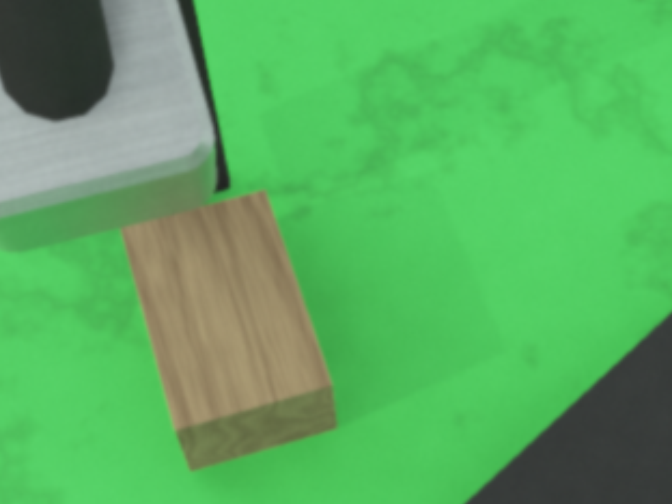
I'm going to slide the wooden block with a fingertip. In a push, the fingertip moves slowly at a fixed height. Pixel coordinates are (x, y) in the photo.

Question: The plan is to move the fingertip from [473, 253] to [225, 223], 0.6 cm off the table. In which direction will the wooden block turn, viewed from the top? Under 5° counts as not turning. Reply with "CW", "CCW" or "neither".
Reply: CCW
